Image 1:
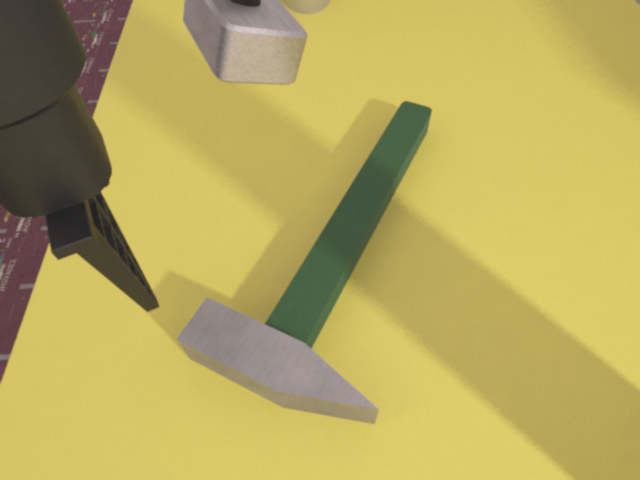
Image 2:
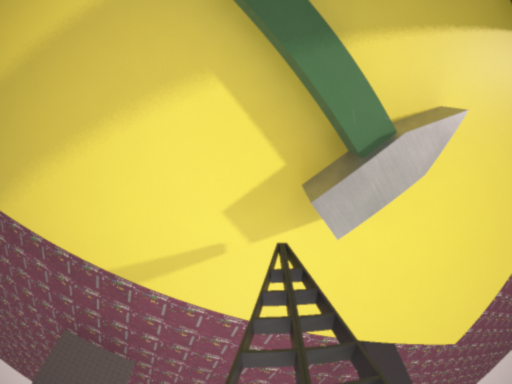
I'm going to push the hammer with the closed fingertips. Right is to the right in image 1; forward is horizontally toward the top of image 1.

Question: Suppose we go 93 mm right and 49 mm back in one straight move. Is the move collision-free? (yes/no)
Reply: no
